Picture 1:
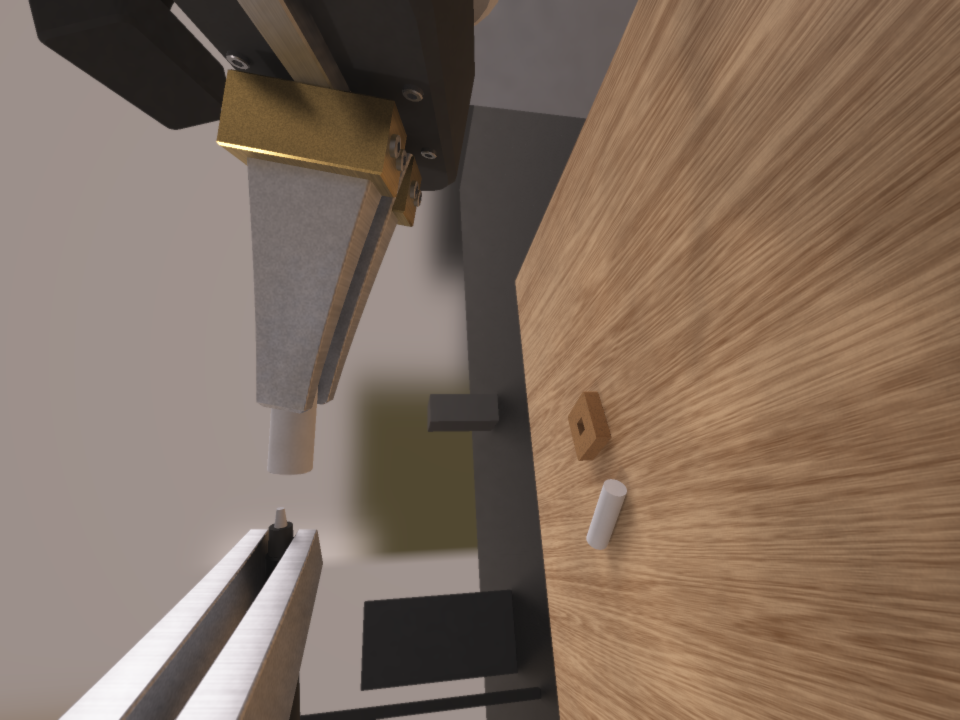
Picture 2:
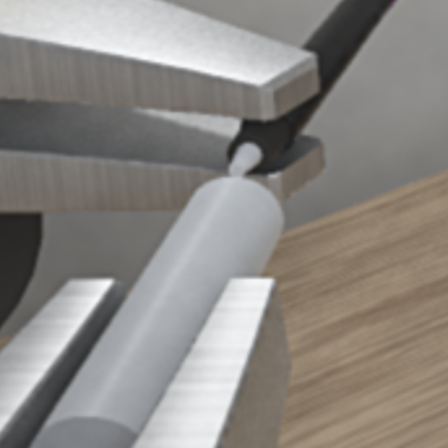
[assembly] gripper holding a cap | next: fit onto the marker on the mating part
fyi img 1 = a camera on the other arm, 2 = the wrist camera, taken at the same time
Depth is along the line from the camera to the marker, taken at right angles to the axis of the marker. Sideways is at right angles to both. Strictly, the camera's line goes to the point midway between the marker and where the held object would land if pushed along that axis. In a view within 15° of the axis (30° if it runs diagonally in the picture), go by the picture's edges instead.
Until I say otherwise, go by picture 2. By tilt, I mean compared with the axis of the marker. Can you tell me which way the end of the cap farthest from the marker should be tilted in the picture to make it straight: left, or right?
Left

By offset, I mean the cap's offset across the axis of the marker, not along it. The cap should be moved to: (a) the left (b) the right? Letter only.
a

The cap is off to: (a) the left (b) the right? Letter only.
b

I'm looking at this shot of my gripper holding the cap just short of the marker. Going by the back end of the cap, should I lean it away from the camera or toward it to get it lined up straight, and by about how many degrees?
Toward the camera, 2°
